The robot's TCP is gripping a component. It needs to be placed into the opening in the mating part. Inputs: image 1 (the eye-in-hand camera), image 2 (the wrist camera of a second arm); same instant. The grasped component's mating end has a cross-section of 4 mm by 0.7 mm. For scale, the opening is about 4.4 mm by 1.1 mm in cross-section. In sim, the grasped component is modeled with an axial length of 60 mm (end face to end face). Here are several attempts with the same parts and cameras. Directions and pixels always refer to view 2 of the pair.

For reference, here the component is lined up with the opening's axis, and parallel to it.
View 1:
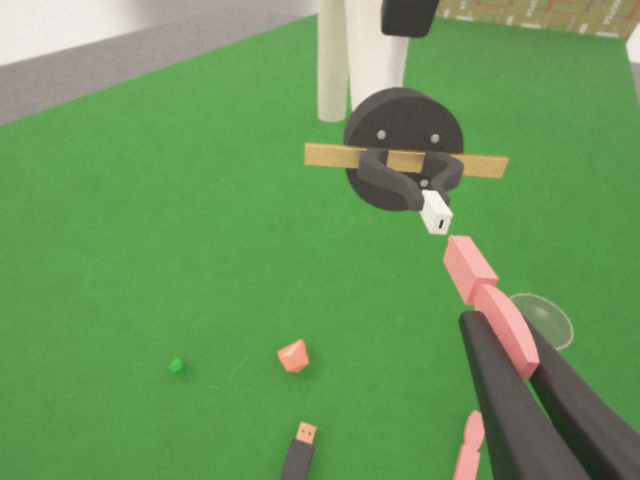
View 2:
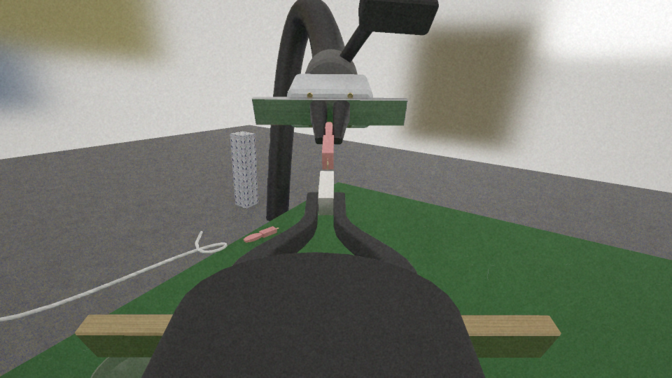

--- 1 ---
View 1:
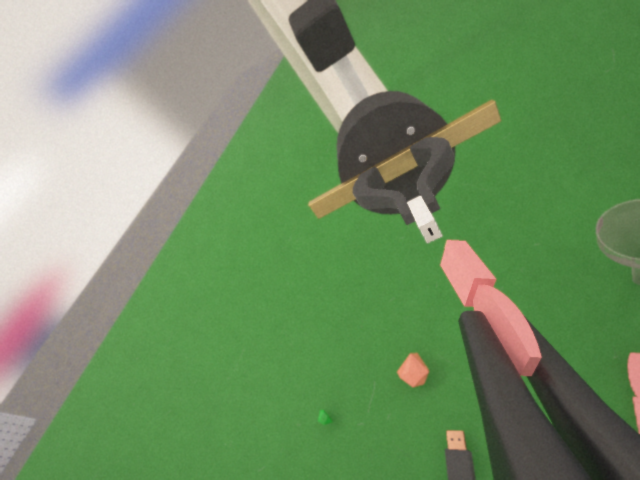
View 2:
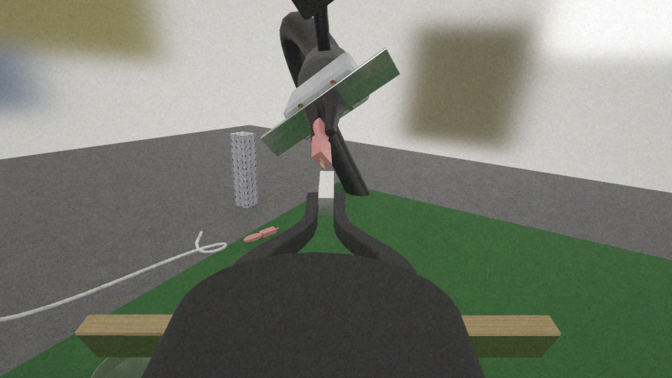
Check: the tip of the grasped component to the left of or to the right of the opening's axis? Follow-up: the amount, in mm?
Left, 3.1 mm

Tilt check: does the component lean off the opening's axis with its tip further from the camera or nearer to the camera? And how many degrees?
Further, 3 deg

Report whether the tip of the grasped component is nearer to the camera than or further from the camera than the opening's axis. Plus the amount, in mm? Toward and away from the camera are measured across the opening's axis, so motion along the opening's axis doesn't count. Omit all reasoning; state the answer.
Further, 0.4 mm

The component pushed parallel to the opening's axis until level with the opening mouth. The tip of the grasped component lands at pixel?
(321, 179)

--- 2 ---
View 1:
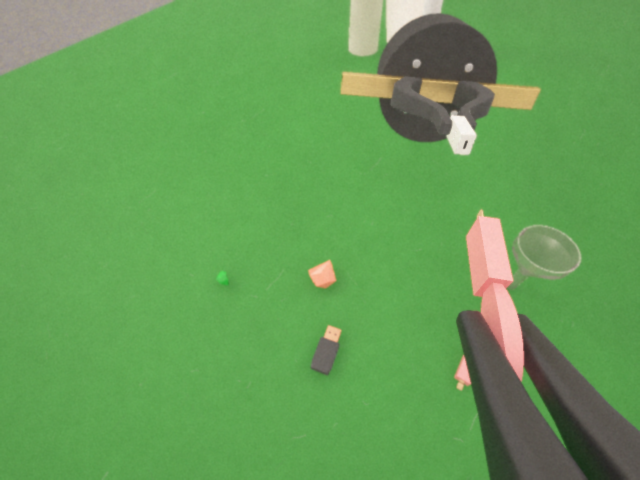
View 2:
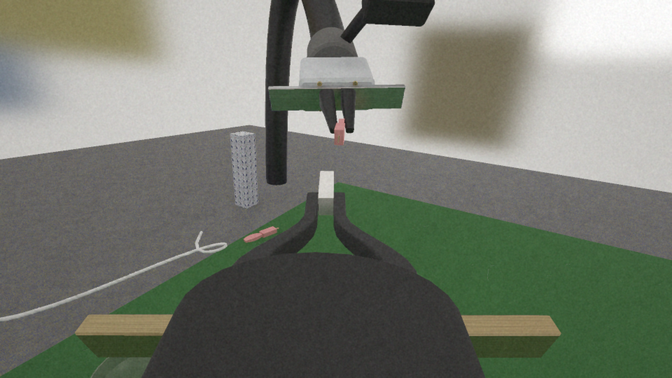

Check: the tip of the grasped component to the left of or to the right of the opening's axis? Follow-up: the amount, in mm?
Right, 6.6 mm

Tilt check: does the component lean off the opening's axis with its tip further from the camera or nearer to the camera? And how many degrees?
Nearer, 11 deg

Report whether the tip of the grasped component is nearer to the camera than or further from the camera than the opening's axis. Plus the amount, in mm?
Further, 2.5 mm

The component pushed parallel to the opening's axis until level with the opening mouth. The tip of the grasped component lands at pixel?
(339, 182)

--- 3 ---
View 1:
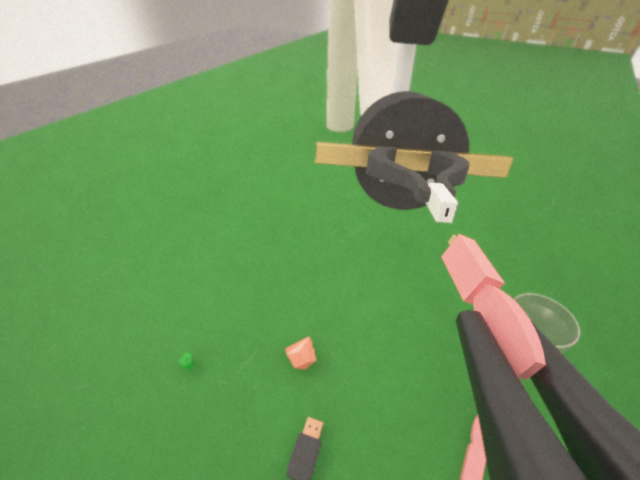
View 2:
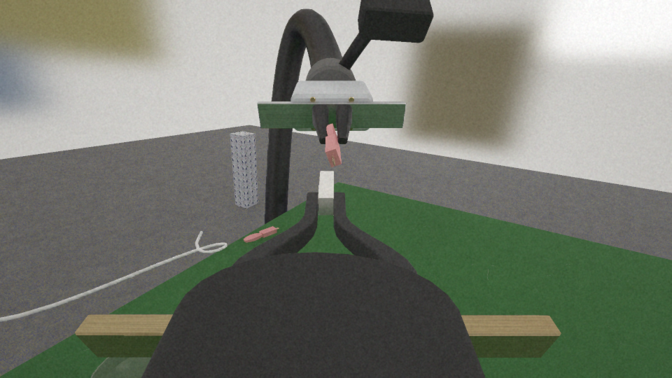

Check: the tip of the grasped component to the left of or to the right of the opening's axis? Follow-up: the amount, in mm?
Right, 3.6 mm

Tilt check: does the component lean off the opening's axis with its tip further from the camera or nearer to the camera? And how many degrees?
Nearer, 2 deg

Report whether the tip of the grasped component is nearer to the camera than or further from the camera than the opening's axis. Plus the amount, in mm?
Further, 2.4 mm

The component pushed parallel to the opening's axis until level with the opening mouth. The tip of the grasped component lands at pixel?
(333, 182)
